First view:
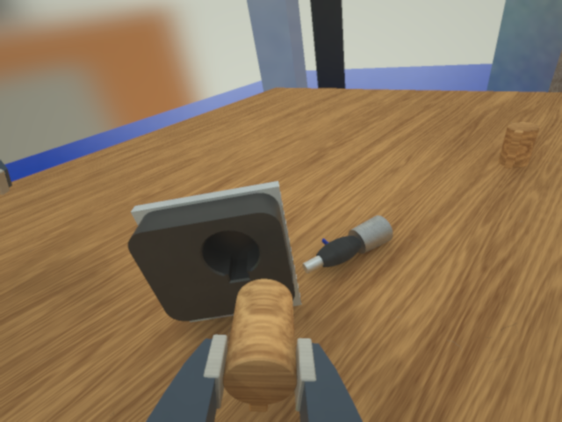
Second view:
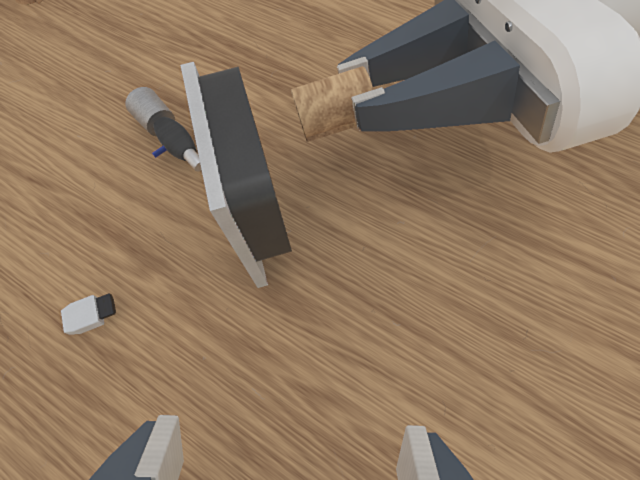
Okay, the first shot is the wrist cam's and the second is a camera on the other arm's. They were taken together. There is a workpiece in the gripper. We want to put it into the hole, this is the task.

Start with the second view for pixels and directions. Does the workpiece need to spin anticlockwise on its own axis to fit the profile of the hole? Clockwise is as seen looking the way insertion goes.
Yes

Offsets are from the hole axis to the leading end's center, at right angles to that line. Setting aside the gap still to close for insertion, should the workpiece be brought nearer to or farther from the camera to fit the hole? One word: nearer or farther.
nearer

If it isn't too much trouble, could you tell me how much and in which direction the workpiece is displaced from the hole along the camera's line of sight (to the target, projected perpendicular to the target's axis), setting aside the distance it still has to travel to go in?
19.7 mm away from the camera

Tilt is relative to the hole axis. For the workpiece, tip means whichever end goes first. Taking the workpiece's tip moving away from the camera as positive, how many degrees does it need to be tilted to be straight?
-6°

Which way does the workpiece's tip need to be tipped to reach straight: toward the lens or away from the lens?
Toward the lens, by 6°.

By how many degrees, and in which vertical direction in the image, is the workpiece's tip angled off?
3° down

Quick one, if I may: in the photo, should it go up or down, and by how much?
Down, 4.9 mm

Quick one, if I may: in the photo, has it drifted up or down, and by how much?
Up, 4.9 mm

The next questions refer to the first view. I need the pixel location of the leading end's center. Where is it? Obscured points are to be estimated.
(264, 300)

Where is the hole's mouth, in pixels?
(230, 255)

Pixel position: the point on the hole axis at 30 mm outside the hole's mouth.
(224, 297)

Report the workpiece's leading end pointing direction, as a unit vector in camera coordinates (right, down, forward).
[-0.01, -0.45, 0.89]

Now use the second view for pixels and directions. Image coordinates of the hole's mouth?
(258, 134)

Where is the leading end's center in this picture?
(298, 114)

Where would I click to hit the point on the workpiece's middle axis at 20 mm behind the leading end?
(331, 103)

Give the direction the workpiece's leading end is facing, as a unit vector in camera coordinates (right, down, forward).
[-0.96, 0.29, 0.04]

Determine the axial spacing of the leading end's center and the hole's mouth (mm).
24.9

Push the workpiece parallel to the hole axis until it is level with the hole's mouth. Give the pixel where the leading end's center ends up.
(255, 125)

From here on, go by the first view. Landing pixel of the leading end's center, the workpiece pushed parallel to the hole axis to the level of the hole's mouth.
(264, 265)

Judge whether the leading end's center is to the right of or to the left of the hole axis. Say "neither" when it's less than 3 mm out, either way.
Right

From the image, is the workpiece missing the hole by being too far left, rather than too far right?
No
